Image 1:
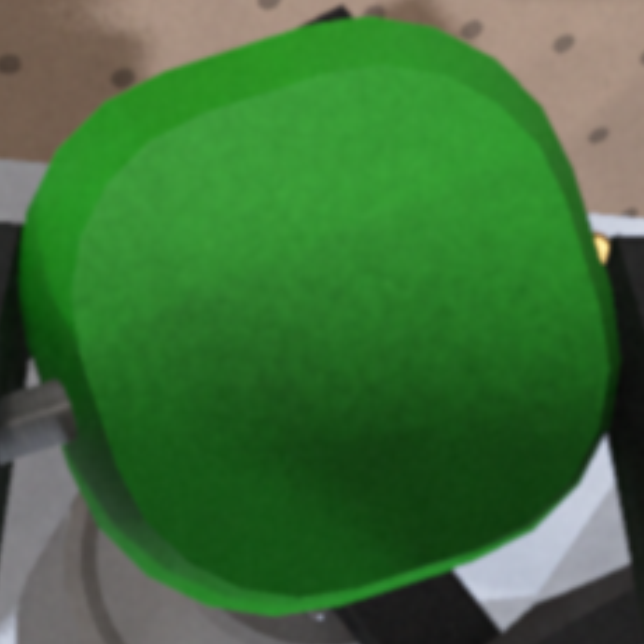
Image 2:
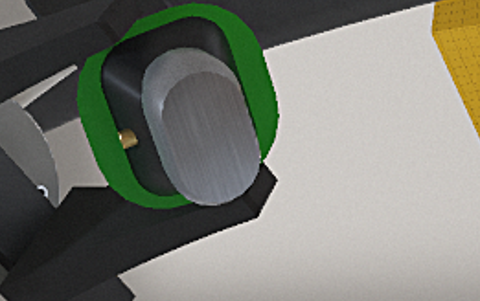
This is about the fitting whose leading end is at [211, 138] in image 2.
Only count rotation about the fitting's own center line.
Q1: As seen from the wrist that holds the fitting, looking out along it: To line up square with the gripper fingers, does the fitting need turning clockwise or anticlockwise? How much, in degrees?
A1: clockwise, 19 degrees

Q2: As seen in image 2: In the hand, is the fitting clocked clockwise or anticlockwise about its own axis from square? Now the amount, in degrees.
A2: clockwise, 19 degrees

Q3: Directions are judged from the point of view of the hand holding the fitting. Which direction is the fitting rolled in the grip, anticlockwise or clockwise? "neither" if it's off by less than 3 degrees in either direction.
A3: anticlockwise

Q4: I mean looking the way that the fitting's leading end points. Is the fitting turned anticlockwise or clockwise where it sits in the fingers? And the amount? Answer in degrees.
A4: anticlockwise, 19 degrees

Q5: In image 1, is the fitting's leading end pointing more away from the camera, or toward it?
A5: away
